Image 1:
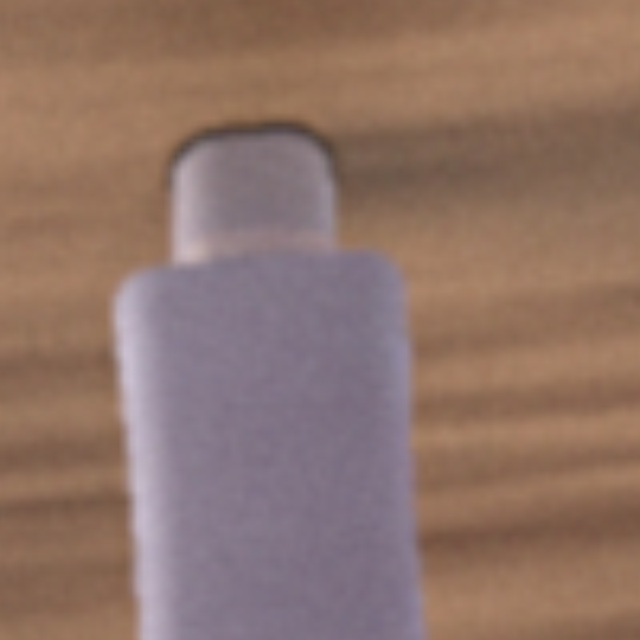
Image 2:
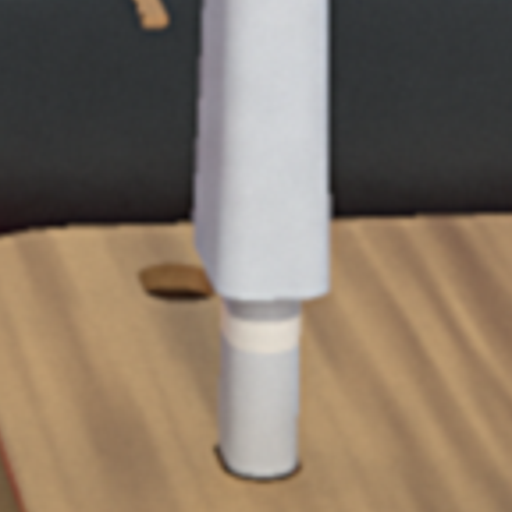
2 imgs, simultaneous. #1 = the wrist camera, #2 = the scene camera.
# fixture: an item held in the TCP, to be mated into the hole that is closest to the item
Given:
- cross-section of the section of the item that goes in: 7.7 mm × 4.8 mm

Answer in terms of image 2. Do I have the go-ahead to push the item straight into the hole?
Yes. It's lined up and straight, so guide it straight in.
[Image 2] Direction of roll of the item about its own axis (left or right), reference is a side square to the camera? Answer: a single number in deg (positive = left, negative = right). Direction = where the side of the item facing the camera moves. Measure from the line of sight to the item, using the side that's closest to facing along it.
-10
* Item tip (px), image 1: (252, 176)
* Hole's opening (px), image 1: (252, 174)
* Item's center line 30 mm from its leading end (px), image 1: (276, 535)
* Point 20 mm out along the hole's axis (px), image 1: (267, 402)
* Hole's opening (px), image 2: (257, 458)
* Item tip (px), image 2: (257, 456)
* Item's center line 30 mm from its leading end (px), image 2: (264, 33)
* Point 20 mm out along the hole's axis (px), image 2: (262, 180)
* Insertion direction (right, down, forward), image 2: [-0.07, 0.91, 0.41]
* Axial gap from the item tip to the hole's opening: 0 mm
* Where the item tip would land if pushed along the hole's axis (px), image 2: (257, 458)
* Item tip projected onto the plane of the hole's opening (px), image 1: (252, 174)
